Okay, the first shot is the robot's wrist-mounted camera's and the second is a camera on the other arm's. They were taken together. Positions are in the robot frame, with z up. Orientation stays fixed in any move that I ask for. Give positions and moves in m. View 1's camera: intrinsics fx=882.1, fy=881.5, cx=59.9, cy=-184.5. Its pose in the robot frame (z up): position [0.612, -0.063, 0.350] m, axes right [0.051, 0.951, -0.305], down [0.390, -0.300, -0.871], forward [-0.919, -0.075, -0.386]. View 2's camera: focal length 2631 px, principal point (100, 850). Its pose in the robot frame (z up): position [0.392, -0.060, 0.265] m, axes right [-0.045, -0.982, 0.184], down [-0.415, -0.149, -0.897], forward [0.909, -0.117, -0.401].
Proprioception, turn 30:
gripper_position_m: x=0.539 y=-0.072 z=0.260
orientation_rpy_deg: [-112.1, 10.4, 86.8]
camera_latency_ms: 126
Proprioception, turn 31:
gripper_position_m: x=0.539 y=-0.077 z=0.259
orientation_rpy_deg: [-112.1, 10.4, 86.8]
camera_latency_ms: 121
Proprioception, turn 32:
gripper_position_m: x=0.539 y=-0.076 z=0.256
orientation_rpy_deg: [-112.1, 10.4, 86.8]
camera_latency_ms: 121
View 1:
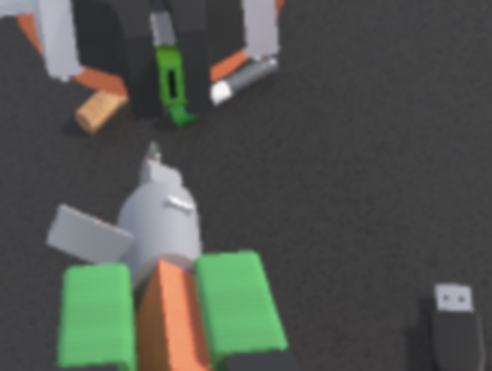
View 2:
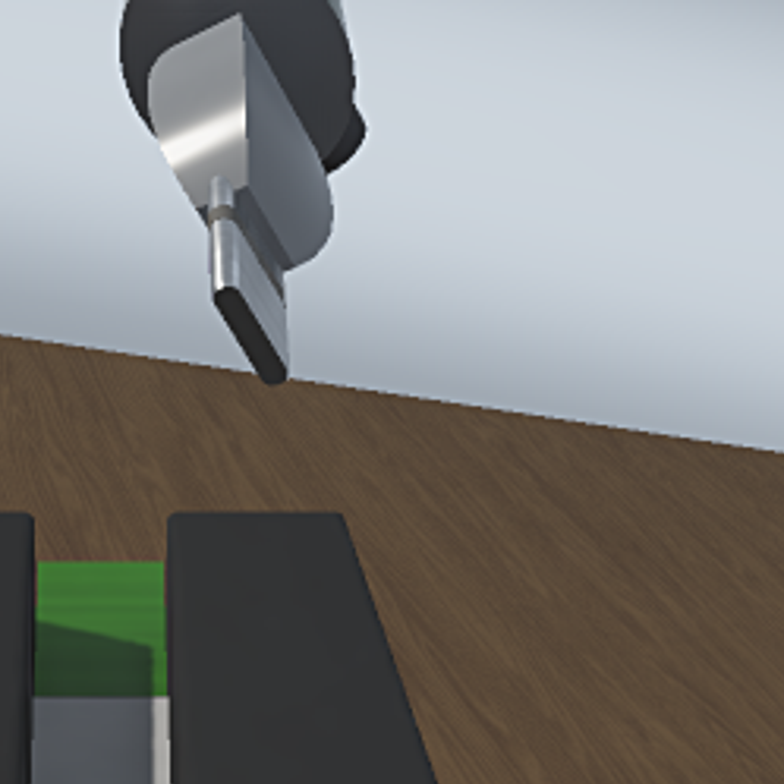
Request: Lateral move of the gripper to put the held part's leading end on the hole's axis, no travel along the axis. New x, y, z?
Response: x=0.539 y=-0.070 z=0.255
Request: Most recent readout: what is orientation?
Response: [-112.1, 10.4, 86.8]
